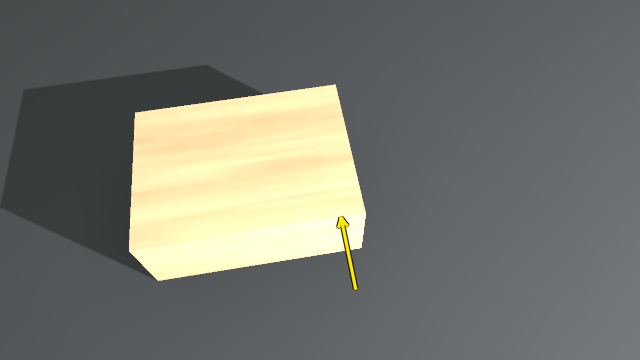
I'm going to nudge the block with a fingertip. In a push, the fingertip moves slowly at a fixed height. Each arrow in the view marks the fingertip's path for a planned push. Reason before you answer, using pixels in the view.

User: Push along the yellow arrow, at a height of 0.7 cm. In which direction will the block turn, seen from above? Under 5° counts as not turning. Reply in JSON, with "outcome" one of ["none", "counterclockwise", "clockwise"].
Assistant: Center of mass: (248, 180)
Path: (355, 288) to (341, 218)
Looking along the push, its line passes 3.6 cm right of the center of mass.
Pushing on the right turns it counterclockwise.
Answer: {"outcome": "counterclockwise"}
